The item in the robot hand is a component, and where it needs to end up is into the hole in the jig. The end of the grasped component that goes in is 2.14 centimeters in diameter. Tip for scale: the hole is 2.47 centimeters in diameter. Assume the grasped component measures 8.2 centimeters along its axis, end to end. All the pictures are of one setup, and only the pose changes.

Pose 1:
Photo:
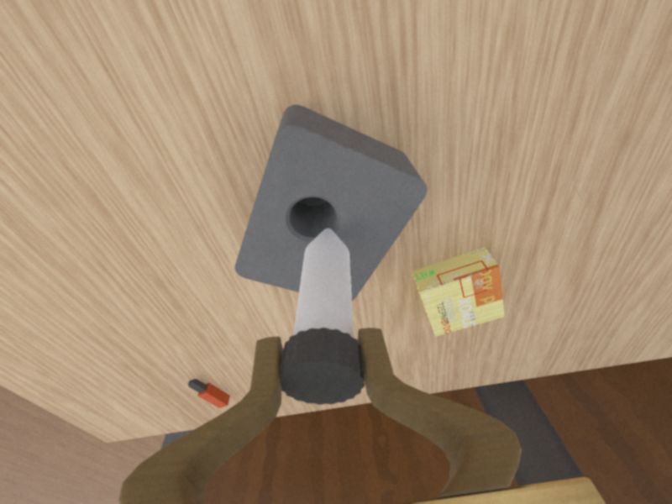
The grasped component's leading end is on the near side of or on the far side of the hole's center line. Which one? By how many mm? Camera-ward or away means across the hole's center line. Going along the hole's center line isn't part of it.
7.9 mm to the far side
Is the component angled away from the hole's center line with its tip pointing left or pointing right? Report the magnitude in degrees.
4° right
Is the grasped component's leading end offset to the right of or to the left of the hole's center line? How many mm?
7.6 mm right
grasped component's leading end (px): (328, 232)

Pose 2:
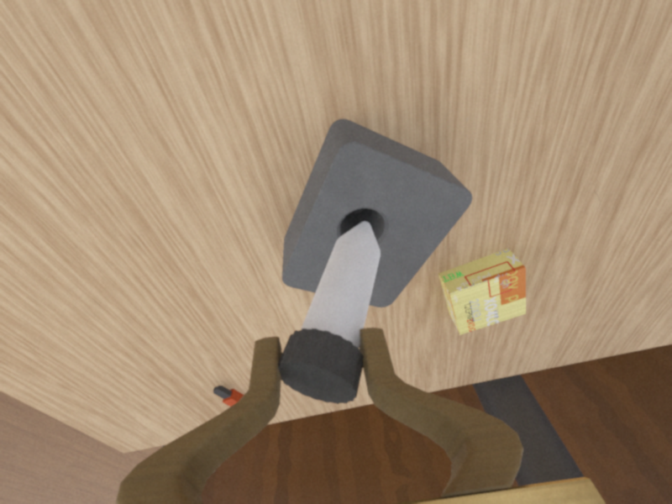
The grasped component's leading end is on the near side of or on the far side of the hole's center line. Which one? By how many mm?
5.1 mm to the near side
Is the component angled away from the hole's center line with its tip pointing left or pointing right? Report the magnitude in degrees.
22° right
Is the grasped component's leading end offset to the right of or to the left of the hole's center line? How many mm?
1.9 mm right
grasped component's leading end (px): (365, 225)

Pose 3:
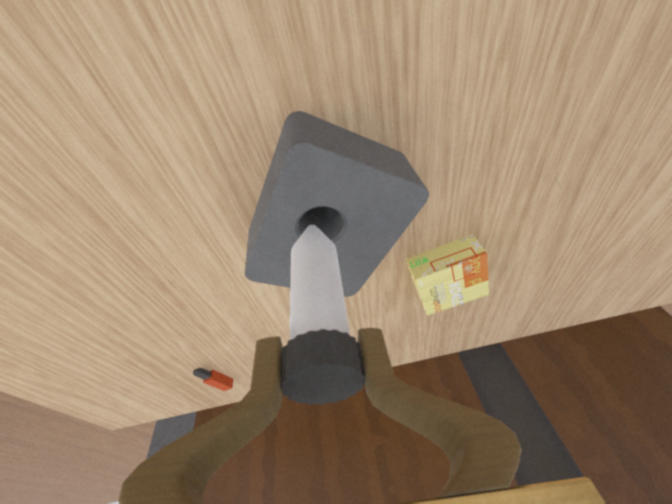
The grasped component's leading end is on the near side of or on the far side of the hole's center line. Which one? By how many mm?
1.6 mm to the near side
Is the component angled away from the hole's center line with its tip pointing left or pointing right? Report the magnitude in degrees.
2° right
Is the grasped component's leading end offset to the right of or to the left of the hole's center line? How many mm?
5.0 mm left
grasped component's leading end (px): (312, 229)

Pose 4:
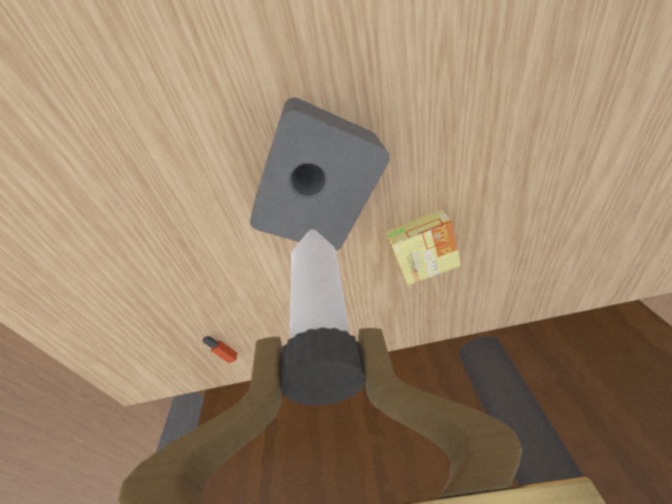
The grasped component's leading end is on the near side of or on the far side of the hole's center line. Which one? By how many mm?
0.0 mm
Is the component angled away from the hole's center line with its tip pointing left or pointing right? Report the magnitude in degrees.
0°
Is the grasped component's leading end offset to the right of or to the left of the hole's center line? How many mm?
0.0 mm
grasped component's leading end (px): (312, 233)

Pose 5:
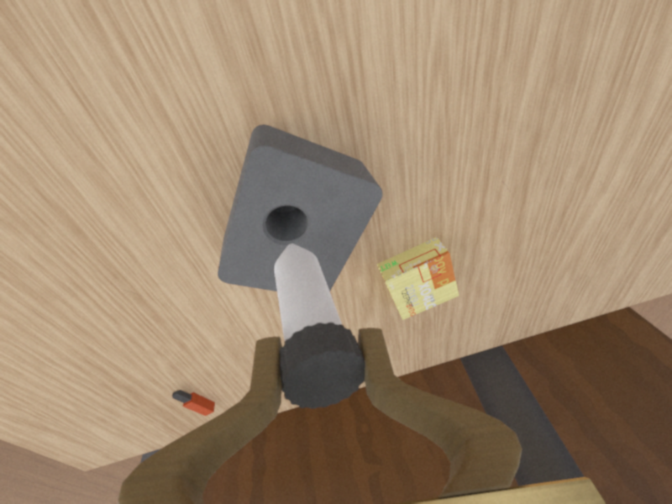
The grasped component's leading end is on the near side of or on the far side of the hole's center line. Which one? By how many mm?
2.7 mm to the far side
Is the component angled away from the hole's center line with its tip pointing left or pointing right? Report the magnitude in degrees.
3° left
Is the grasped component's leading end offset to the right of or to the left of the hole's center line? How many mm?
0.8 mm right
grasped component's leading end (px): (291, 248)

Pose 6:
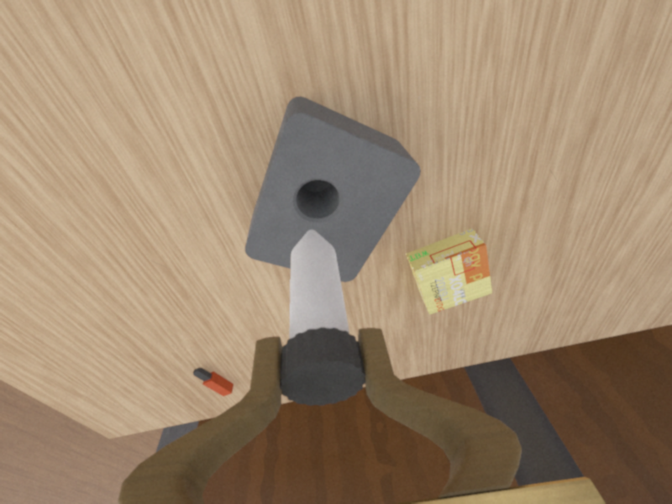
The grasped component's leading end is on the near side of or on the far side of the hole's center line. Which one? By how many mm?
8.8 mm to the far side
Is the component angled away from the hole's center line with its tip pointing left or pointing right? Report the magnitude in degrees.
0°
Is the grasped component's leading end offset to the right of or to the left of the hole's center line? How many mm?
5.1 mm left
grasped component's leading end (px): (311, 233)
